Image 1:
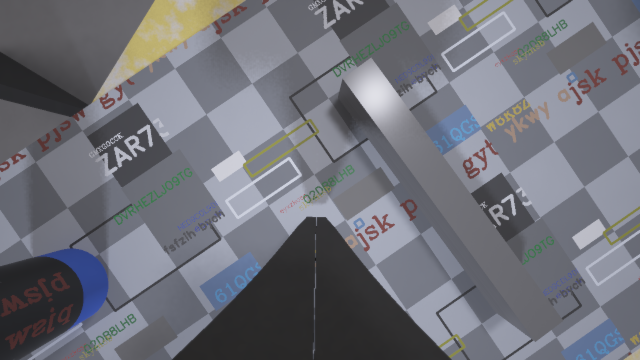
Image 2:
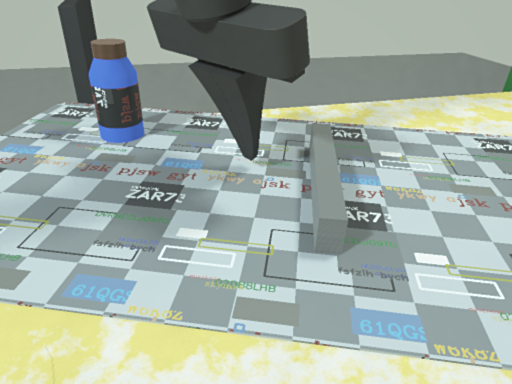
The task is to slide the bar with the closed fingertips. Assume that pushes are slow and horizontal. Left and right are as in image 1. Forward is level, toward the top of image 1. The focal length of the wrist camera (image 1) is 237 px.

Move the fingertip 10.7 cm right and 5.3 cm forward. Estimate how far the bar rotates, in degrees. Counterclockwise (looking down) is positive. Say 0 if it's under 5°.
-46
